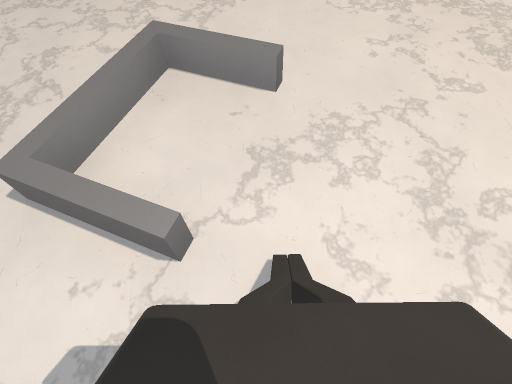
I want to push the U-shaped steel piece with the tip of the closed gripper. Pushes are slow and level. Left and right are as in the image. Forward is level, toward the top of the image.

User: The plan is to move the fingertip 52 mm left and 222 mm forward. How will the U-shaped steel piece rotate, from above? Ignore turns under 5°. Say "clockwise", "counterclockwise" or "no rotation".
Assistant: counterclockwise

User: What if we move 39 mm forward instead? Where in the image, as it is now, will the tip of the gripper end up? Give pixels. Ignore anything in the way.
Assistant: (283, 202)
